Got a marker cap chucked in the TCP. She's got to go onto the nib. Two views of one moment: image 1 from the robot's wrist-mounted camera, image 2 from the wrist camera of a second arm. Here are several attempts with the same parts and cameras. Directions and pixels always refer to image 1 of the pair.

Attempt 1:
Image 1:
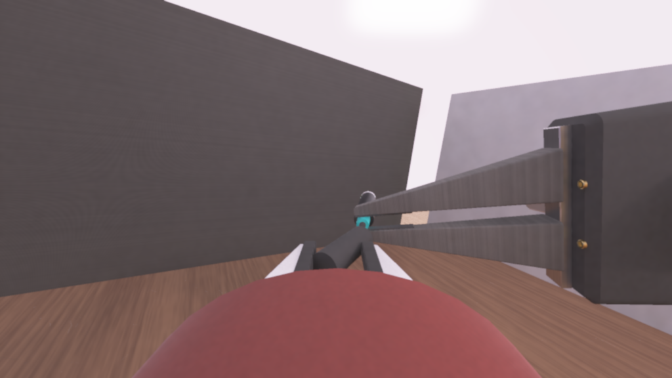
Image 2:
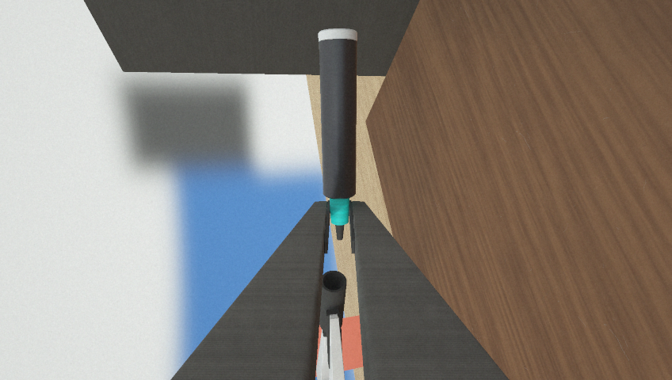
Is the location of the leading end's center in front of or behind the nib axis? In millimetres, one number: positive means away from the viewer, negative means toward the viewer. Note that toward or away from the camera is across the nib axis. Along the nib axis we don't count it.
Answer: -4.1
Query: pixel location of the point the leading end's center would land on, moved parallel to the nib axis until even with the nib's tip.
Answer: (364, 224)
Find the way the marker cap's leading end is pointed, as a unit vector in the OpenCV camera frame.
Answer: [0.51, -0.15, 0.85]

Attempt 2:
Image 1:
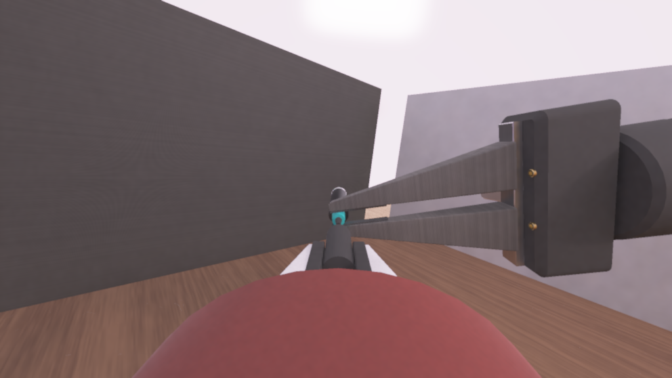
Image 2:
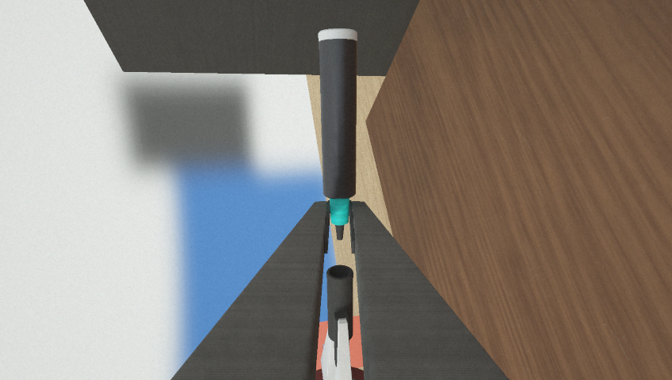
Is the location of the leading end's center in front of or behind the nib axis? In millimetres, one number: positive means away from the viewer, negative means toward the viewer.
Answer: -0.2
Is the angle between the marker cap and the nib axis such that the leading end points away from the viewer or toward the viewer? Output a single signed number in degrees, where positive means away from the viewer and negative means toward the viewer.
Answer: 0.0
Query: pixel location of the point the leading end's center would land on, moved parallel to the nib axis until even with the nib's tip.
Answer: (338, 224)
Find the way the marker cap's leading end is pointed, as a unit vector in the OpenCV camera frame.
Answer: [0.01, -0.19, 0.98]

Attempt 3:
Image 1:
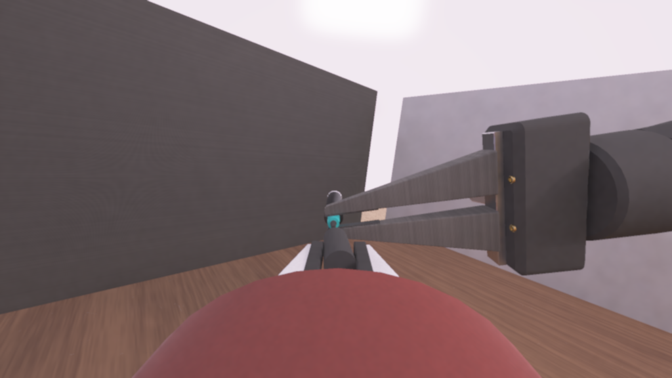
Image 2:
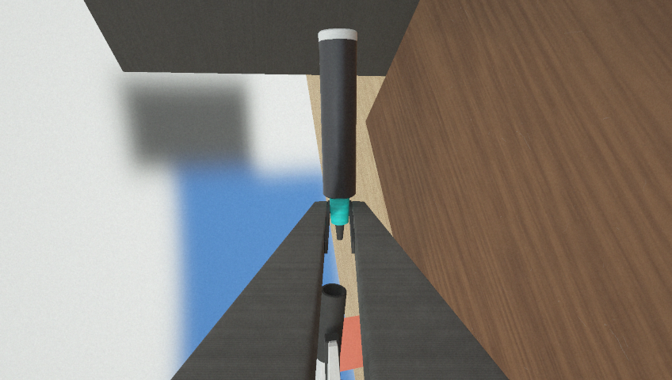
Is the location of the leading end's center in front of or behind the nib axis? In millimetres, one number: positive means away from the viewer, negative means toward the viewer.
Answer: -3.9
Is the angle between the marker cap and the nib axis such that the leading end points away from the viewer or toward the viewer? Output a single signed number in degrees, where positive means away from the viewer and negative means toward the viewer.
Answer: 6.3
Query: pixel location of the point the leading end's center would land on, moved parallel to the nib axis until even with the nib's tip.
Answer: (335, 222)
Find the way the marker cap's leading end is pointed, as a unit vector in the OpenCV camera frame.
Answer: [-0.06, -0.08, 1.00]

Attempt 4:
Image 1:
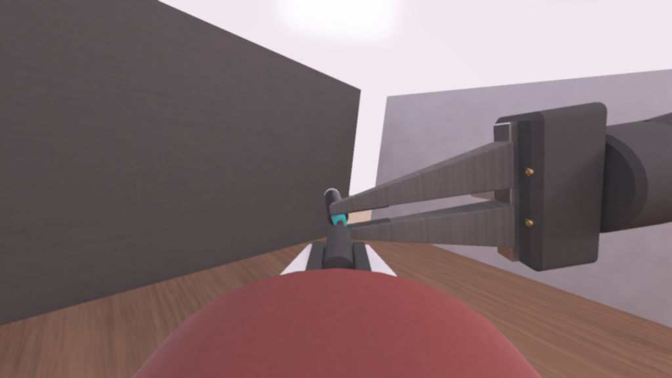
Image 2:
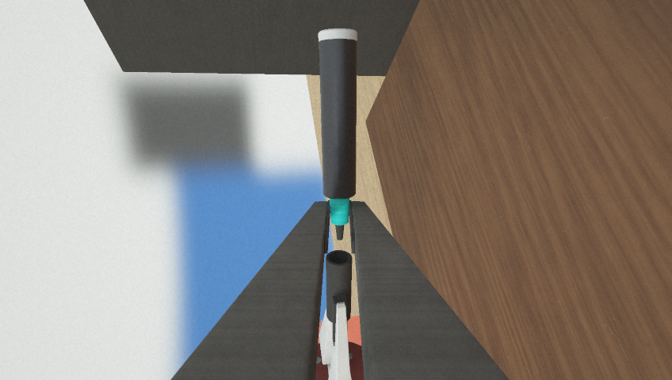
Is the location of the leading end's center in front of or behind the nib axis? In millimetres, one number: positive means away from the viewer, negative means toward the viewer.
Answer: -1.0
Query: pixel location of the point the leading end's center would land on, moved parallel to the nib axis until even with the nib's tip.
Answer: (336, 228)
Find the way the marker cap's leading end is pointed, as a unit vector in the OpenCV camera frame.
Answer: [0.01, -0.19, 0.98]
